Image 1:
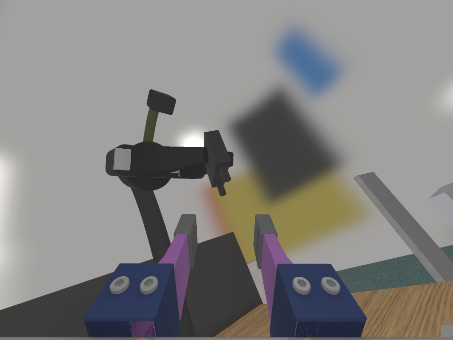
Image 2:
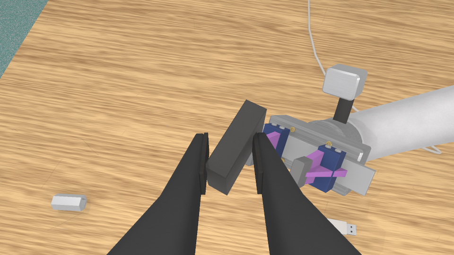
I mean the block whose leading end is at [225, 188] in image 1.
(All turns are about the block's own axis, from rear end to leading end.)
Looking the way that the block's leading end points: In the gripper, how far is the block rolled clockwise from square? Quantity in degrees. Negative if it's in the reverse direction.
30

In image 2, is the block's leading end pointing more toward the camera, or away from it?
Away
